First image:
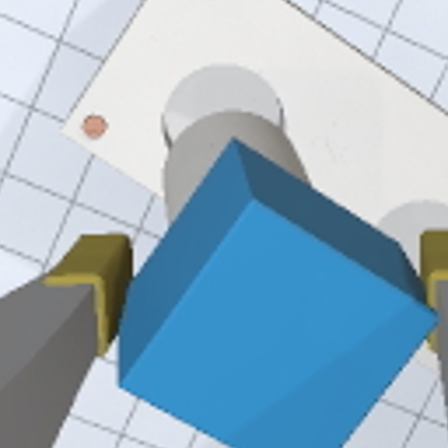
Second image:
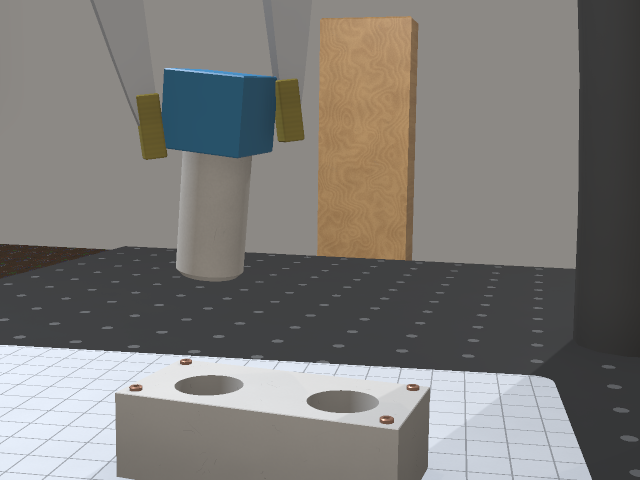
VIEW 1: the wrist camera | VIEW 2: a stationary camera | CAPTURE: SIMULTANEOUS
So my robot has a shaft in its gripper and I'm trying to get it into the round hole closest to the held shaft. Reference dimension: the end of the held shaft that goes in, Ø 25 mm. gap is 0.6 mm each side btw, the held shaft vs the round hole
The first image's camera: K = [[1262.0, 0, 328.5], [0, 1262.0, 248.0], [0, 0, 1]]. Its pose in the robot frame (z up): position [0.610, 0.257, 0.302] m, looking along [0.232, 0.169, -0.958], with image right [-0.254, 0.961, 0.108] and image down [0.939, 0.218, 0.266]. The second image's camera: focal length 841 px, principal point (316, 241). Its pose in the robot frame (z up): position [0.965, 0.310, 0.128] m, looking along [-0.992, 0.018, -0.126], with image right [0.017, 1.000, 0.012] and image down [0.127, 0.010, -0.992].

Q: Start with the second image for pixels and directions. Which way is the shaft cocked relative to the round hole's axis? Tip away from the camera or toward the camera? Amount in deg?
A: away, 6 degrees
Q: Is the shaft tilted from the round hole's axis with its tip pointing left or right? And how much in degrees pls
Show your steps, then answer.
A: Tip at (209, 273)
50 mm back along its center line: (218, 140)
If it were straight, that would be at (208, 138)
The difference has a component of 9.4 px right
At about 2.77 px/mm, that's 9.4 / 2.77 = 3.4 mm
Its tail end leans asin(3.4 / 50) = 4° that way, so its tip points left
Answer: left, 4 degrees
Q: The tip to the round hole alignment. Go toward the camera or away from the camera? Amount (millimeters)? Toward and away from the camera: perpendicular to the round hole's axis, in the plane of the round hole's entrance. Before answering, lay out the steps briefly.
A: Tip at (209, 273), round hole at (209, 384)
Gap along the axis ≈ 43.3 mm
Pushed straight in, it lands at (209, 386)
Its miss has a component of 1.2 px toward the camera
Scale that way ≈ 0.78 px/mm
Offset = 1.2 / 0.78 = 1.5 mm
Answer: away, 1.5 mm
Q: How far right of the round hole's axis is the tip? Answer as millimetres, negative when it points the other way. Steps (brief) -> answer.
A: Tip at (209, 273), round hole at (209, 384)
Gap along the axis ≈ 43.3 mm
Pushed straight in, it lands at (209, 386)
Its miss has a component of 0.7 px right
Scale that way ≈ 2.65 px/mm
Offset = 0.7 / 2.65 = 0.3 mm
Answer: +0.3
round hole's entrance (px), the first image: (224, 125)
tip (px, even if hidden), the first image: (231, 174)
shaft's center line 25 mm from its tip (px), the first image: (244, 221)
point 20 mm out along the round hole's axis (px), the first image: (226, 142)
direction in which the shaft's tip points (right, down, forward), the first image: [-0.16, -0.36, 0.92]
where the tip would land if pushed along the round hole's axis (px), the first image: (224, 132)
